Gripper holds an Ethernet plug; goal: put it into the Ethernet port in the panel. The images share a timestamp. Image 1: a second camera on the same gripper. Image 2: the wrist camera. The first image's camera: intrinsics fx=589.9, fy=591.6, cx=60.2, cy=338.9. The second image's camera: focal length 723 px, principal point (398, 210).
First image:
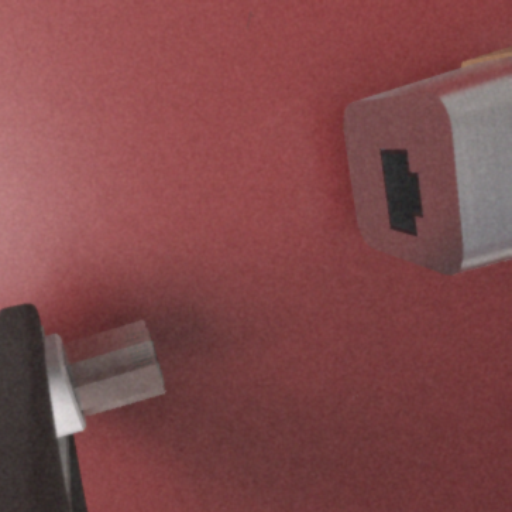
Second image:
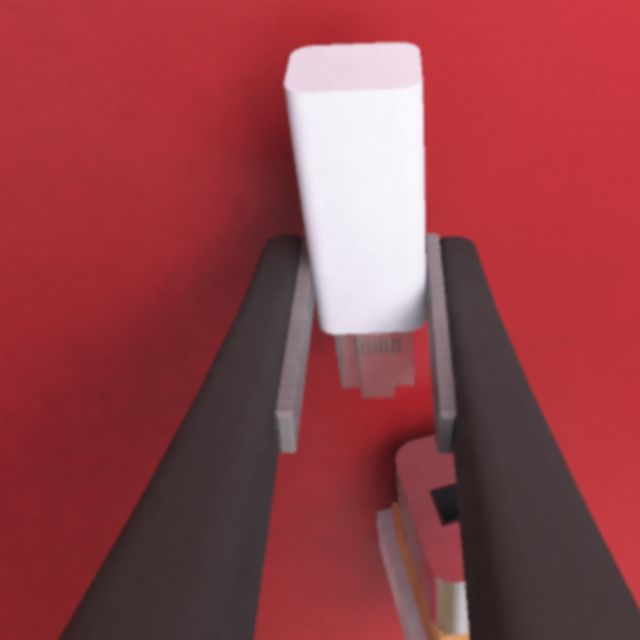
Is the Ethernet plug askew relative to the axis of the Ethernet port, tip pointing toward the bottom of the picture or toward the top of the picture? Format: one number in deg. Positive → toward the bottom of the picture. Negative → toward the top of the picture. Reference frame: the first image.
-1
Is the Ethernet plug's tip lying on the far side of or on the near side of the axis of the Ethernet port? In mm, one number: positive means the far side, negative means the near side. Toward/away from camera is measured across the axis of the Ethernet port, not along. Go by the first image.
4.8
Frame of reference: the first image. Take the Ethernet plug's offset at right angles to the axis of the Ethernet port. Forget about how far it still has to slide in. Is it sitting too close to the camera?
No
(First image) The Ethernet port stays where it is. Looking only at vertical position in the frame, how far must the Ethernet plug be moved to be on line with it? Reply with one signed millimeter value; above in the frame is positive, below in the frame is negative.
+15.0 mm
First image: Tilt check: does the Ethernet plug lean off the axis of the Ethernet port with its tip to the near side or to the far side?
far side
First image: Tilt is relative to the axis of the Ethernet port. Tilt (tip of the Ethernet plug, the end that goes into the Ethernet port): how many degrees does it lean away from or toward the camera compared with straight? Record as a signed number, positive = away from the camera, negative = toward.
2°
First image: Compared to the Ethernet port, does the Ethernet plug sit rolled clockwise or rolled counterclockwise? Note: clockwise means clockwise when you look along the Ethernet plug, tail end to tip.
clockwise
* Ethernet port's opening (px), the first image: (398, 191)
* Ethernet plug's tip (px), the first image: (155, 356)
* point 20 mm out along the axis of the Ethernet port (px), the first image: (271, 229)
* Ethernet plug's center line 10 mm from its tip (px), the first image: (100, 372)
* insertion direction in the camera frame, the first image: [0.96, -0.27, -0.12]
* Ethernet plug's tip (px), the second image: (378, 371)
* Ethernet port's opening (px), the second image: (466, 499)
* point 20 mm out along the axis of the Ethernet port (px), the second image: (468, 436)
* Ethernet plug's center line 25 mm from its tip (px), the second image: (369, 255)
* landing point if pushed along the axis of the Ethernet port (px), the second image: (391, 520)
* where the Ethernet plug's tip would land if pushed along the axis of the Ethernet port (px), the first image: (410, 286)
